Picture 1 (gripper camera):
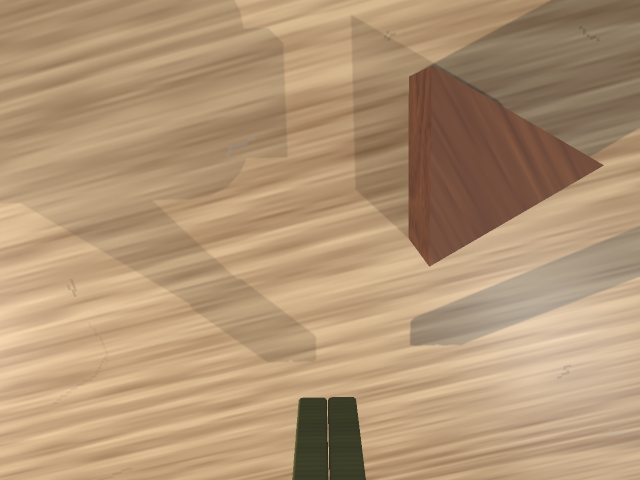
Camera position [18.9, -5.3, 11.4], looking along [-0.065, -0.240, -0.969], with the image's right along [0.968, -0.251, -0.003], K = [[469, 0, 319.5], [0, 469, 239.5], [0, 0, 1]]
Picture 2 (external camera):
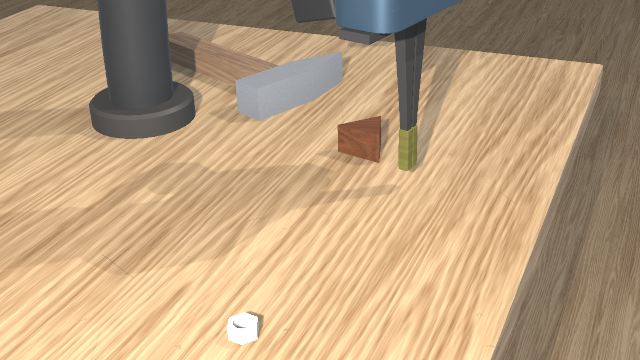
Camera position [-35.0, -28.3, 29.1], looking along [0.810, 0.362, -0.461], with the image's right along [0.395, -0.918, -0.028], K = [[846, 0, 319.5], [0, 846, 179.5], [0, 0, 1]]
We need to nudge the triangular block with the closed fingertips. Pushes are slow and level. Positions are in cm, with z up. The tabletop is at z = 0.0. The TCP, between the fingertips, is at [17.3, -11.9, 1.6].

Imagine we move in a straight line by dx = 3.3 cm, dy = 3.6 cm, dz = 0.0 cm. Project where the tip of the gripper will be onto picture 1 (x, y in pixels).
[435, 235]

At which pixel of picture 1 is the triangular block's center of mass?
[469, 163]

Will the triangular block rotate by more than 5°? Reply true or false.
false

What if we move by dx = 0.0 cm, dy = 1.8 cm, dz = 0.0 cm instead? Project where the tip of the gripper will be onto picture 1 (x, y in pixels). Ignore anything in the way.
[308, 345]
